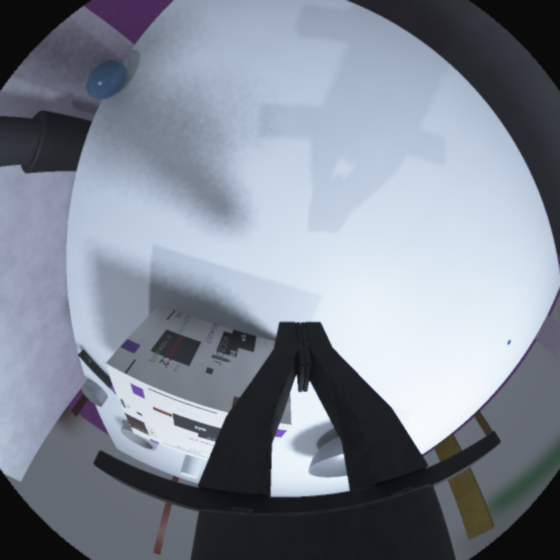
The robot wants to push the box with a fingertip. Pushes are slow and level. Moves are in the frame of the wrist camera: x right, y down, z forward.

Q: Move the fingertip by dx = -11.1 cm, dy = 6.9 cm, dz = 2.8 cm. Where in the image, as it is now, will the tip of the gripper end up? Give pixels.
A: (157, 398)

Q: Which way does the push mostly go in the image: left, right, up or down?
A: left

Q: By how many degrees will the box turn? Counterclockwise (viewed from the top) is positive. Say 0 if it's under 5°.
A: 29
